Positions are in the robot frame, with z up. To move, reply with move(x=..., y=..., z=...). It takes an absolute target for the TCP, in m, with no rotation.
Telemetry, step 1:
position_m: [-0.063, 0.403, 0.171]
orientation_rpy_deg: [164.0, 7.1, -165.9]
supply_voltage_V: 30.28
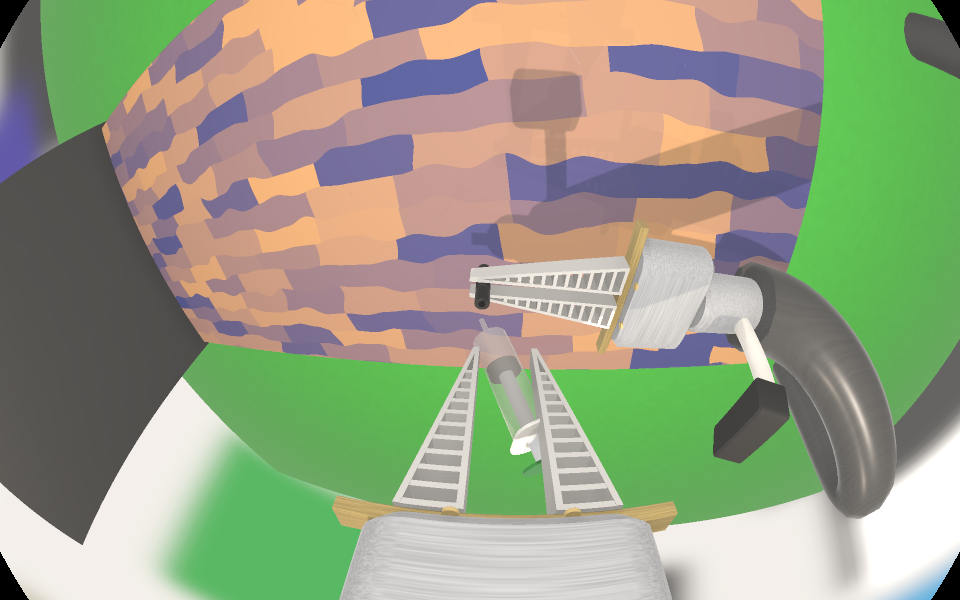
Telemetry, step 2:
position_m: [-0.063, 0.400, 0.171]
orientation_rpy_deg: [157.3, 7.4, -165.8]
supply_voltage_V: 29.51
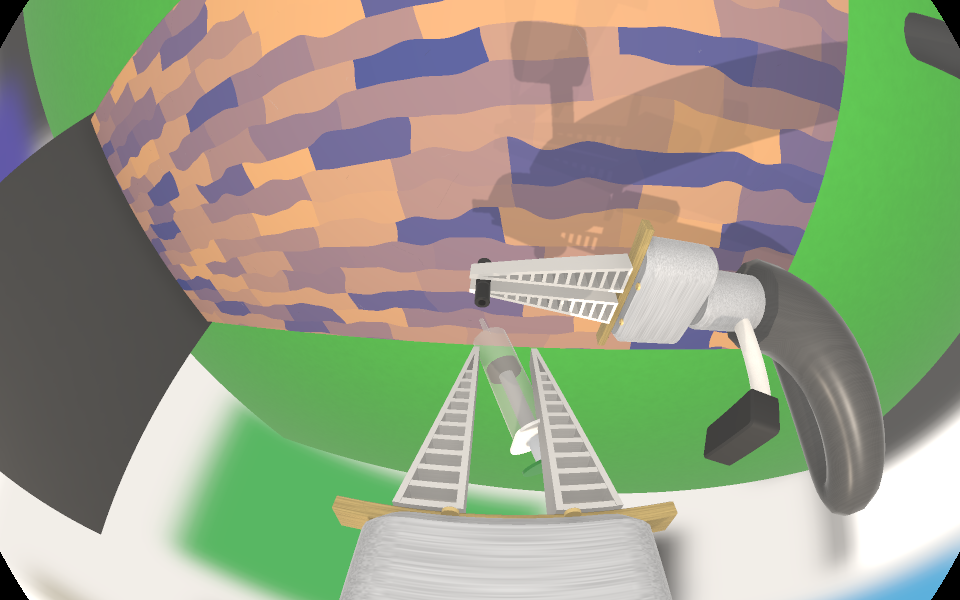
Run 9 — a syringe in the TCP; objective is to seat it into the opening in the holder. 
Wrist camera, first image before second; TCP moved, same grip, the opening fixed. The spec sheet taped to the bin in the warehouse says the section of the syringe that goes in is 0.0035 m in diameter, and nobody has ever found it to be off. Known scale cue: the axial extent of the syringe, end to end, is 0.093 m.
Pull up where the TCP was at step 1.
[-0.063, 0.403, 0.171]
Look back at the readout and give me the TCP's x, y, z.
[-0.063, 0.400, 0.171]
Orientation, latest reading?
[157.3, 7.4, -165.8]
